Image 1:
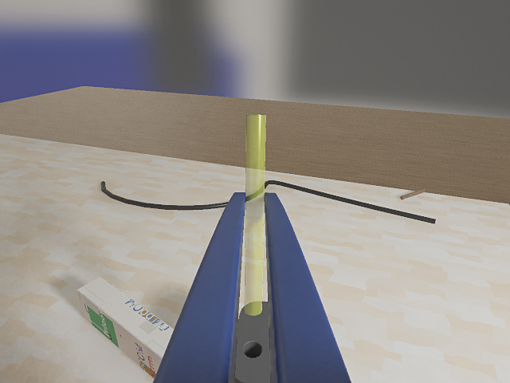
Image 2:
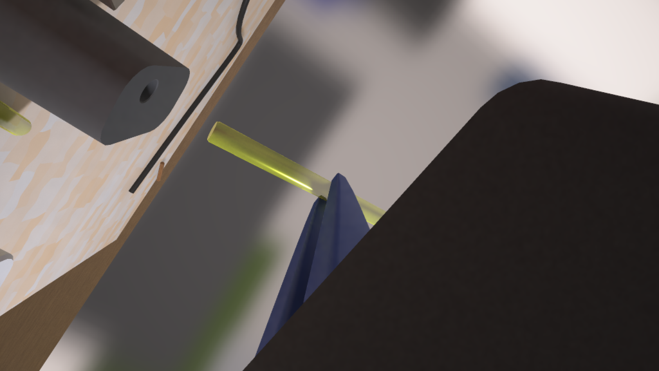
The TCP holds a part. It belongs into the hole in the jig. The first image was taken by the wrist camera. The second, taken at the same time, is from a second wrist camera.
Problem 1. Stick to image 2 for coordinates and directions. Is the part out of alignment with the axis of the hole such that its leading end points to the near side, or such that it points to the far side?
near side
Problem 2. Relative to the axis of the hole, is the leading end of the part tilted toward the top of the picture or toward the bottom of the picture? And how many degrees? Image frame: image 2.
down, 6°
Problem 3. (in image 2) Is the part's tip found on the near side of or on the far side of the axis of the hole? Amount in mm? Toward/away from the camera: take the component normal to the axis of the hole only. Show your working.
Image 2: leading end at (212, 130), hole at (149, 91)
Image 1: leading end at (253, 311), hole at (252, 349)
Let g be the gap along the axis, d the offset away from image 2's camera, and s the offset downward in image 2
s ≈ -0.6 mm
In image 2 it looks 24.1 mm out along the axis: 0.95 g + 0.32 d = 24.1
In image 1 it looks 16.7 mm out along the axis: 0.62 g + 0.72 d - 0.32 s = 16.7
Solving: g = 24.9 mm, d = 1.5 mm
Final answer: far side, 1.5 mm
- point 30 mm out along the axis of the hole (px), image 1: (253, 306)
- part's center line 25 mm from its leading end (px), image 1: (253, 263)
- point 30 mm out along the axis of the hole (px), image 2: (222, 139)
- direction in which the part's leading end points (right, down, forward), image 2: [-0.78, -0.42, -0.46]
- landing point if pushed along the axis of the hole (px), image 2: (151, 90)
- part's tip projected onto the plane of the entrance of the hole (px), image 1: (252, 346)
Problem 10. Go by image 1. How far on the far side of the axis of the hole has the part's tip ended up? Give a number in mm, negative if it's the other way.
+1.6
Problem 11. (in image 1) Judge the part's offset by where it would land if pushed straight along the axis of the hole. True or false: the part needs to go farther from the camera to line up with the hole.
False
